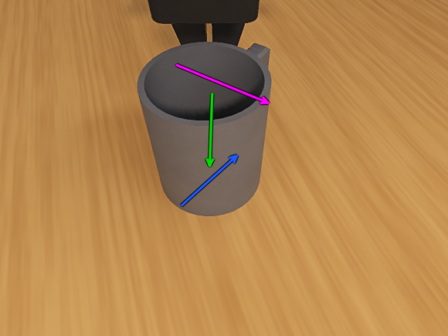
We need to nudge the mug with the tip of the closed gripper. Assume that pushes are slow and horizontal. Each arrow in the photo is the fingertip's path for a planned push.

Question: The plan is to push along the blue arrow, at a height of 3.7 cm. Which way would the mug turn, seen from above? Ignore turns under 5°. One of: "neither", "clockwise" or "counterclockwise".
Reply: counterclockwise
